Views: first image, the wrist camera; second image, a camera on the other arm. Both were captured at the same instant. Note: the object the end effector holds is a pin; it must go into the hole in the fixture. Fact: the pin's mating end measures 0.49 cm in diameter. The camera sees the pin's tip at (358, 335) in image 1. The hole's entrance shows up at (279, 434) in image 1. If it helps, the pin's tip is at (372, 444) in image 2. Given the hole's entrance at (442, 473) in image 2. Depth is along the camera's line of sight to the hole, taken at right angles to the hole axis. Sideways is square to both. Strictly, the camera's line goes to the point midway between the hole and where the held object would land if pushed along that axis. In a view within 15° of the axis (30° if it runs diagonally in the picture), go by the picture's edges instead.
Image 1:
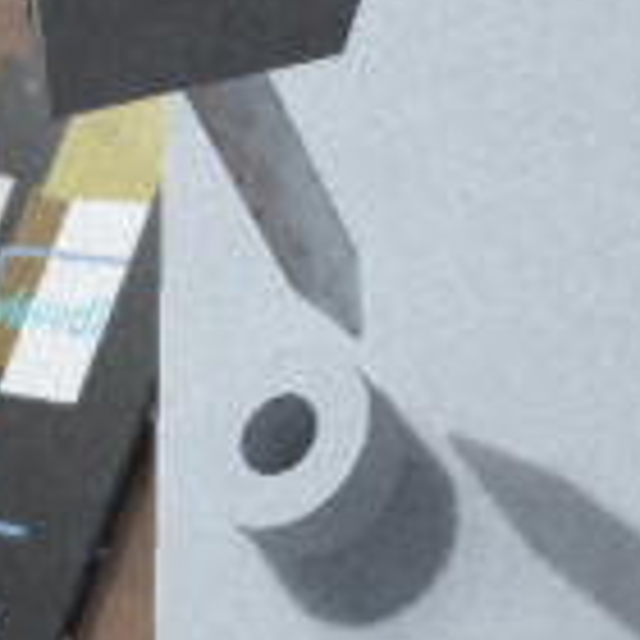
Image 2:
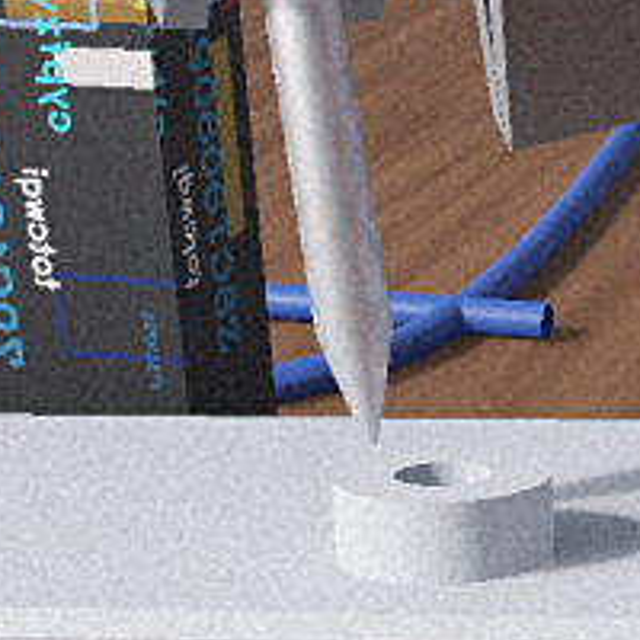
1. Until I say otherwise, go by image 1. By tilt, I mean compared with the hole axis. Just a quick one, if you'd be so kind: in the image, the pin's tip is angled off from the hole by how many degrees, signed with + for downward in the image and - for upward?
+13°
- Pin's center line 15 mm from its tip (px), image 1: (280, 187)
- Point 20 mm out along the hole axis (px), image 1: (113, 297)
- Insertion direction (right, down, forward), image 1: [0.52, 0.38, 0.77]
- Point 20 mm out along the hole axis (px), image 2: (429, 146)
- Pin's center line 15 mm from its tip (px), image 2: (335, 210)
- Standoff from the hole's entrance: 0.2 mm
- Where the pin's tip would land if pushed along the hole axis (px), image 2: (372, 448)
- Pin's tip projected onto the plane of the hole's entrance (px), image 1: (360, 336)
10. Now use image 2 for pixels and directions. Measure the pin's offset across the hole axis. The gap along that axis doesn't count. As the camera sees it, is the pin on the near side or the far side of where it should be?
the far side
